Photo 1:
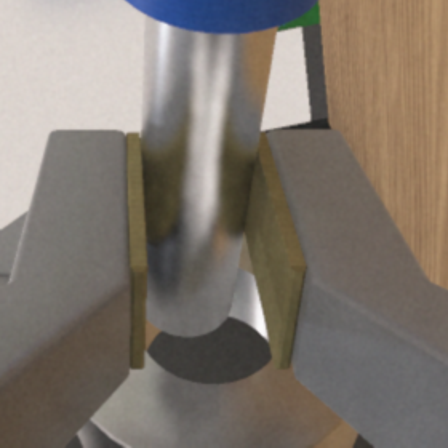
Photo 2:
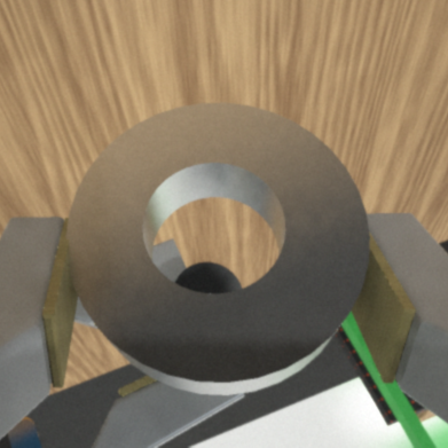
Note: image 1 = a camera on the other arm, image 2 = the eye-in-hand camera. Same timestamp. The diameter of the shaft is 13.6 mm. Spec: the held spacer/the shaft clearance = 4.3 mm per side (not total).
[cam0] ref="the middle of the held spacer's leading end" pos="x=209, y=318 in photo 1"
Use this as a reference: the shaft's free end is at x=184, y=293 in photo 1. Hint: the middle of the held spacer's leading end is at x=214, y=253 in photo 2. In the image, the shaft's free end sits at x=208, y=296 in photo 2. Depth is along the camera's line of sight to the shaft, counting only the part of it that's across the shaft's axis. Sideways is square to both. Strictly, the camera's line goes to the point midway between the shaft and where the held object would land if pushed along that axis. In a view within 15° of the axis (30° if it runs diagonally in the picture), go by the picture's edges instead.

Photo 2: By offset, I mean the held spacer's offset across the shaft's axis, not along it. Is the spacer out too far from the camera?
Yes
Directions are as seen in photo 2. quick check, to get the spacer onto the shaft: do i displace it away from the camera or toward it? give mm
toward the camera, 5.1 mm
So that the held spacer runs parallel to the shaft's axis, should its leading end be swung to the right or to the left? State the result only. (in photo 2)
left
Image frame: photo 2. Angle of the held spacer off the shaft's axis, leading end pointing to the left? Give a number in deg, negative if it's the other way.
-7
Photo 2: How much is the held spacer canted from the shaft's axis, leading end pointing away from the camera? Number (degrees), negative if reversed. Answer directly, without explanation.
0
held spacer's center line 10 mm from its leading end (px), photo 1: x=210, y=359
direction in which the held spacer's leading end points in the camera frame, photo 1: [-0.09, -0.83, -0.55]
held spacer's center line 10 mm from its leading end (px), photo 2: x=213, y=231
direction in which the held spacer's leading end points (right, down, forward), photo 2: [0.11, 0.49, 0.87]
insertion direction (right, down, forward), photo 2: [-0.01, 0.45, 0.90]
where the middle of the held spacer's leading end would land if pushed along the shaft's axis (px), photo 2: x=209, y=269
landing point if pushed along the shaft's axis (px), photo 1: x=215, y=278
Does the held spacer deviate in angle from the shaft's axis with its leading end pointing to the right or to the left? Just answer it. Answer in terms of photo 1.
left
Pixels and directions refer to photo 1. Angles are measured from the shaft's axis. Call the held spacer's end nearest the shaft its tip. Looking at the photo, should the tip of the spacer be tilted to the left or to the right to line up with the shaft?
To the right.
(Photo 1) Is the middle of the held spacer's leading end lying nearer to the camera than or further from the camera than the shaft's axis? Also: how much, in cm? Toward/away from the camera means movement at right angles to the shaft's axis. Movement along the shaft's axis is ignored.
further, 0.33 cm
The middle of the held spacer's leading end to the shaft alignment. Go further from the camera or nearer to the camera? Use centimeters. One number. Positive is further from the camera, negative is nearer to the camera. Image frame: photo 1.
-0.33
